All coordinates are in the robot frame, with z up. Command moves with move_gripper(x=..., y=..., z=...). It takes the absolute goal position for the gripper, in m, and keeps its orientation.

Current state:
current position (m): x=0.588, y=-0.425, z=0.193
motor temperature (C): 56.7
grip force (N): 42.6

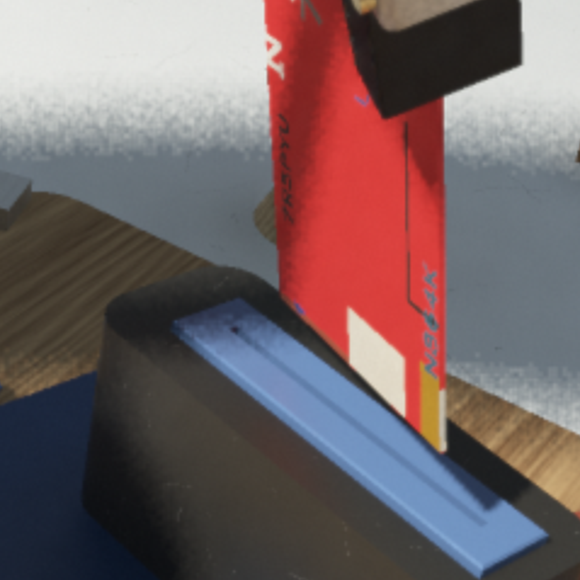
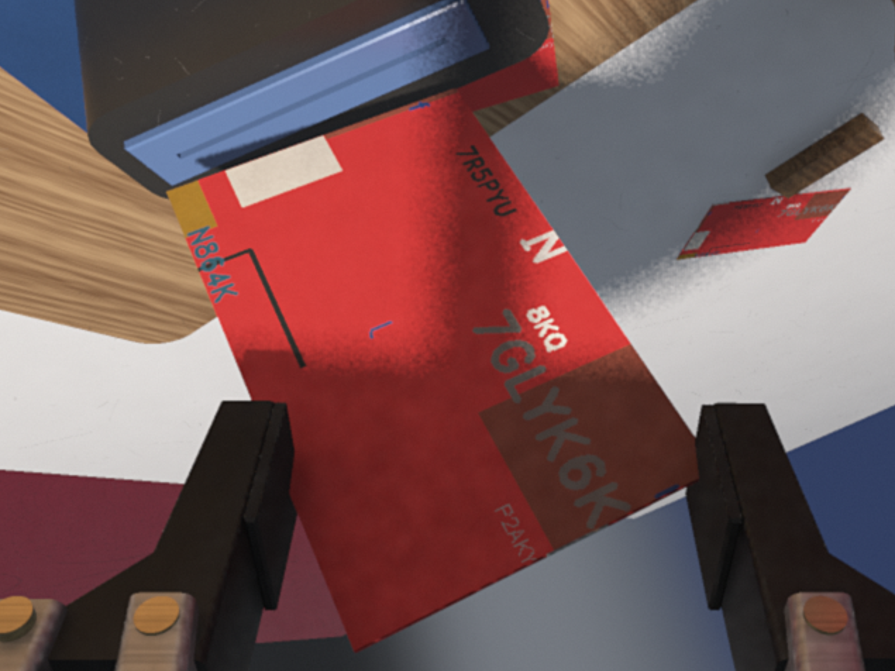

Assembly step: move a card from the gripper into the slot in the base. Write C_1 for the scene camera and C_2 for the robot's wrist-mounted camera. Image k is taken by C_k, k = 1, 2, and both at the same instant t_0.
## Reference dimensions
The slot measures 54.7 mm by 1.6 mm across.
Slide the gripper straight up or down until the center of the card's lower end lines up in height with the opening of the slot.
move_gripper(x=0.588, y=-0.425, z=0.183)

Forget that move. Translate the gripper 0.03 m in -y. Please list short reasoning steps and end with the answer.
Now at x=0.588, y=-0.425, z=0.193
Move by x=0.000, y=-0.030, z=0.000
x: 0.588 + 0.000 = 0.588
y: -0.425 - 0.030 = -0.455
z: 0.193 + 0.000 = 0.193
Final answer: move_gripper(x=0.588, y=-0.455, z=0.193)
